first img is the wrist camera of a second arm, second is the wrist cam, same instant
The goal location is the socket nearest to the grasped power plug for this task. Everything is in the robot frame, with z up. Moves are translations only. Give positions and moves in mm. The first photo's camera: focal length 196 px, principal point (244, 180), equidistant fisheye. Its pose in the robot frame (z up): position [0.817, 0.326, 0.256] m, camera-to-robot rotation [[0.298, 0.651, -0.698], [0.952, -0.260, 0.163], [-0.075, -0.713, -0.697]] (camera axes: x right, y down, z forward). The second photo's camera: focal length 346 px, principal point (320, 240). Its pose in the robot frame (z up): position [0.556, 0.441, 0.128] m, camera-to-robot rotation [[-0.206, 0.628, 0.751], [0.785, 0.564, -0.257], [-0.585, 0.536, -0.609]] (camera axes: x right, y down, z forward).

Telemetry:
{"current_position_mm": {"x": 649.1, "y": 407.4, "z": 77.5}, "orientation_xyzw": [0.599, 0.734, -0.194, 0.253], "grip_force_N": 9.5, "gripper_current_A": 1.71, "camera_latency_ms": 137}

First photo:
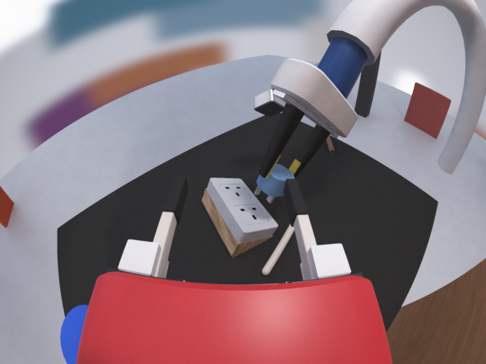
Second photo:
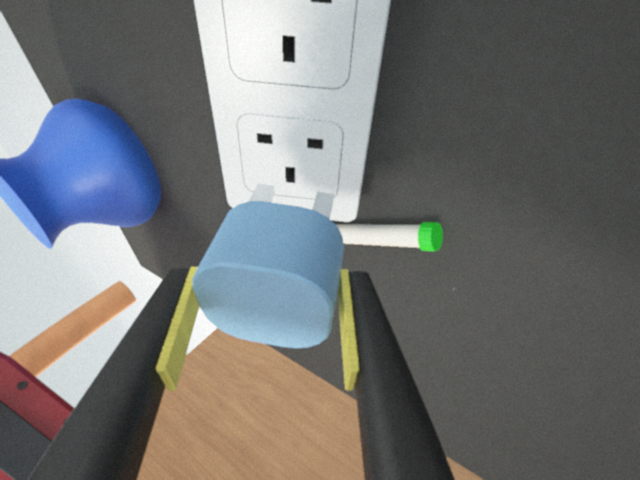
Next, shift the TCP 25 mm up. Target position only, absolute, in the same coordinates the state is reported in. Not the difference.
{"x": 649.1, "y": 407.4, "z": 102.5}
